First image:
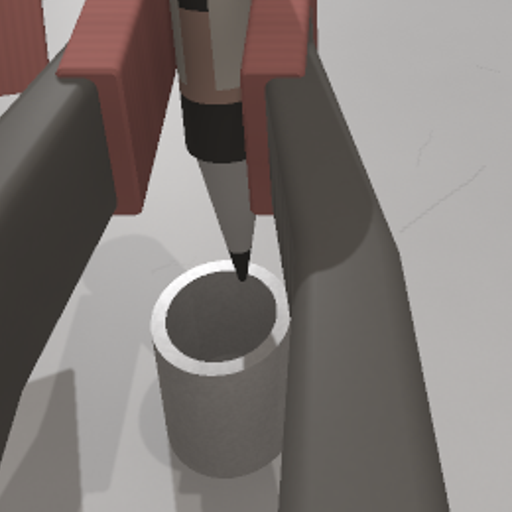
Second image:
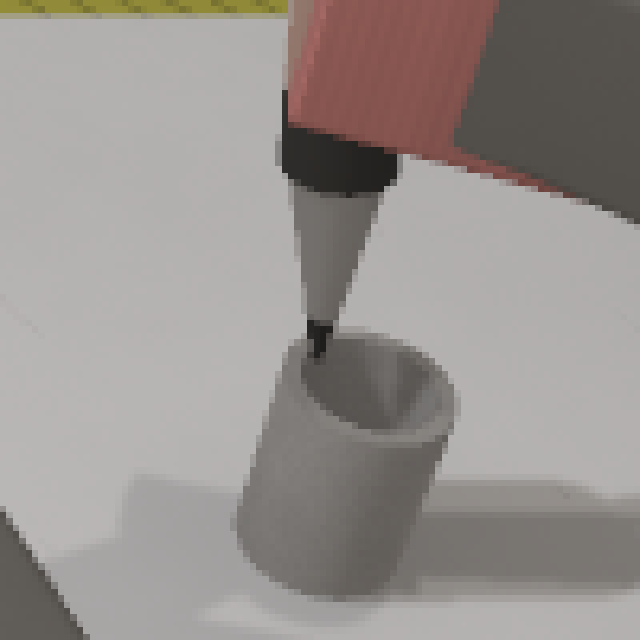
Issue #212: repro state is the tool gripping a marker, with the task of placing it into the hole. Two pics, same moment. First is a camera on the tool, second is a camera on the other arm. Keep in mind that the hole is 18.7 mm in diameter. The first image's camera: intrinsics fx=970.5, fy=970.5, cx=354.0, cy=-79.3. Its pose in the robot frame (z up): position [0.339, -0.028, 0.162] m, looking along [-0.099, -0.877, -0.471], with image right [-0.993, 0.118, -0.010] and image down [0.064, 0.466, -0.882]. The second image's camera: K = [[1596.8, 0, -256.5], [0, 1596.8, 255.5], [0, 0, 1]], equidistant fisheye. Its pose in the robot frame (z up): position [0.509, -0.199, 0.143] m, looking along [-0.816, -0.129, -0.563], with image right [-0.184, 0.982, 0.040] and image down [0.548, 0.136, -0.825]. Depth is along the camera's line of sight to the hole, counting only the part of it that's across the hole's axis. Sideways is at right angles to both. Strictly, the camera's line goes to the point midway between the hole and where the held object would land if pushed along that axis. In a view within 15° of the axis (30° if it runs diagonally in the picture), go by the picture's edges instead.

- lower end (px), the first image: (242, 278)
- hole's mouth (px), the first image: (221, 314)
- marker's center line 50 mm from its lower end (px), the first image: (218, 20)
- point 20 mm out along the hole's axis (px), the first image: (212, 227)
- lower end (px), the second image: (316, 358)
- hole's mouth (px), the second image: (371, 384)
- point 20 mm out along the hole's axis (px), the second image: (414, 252)
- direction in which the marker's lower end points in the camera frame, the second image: [0.11, 0.83, 0.55]
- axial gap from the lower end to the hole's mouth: 0.3 mm
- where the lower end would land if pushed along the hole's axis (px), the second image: (316, 359)
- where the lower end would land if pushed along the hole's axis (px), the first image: (242, 279)

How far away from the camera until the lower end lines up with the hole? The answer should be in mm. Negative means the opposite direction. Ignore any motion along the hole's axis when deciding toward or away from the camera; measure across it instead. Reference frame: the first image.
-6.6

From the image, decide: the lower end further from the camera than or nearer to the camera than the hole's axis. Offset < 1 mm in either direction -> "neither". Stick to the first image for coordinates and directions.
further

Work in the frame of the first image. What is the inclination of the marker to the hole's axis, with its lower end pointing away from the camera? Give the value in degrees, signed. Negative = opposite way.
-8.6

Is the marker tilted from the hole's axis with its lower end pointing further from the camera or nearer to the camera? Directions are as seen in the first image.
nearer

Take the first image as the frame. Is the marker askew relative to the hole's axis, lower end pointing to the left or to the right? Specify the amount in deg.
0.0°

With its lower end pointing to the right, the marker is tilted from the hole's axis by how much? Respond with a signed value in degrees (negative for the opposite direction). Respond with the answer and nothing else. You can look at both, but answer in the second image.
7.9
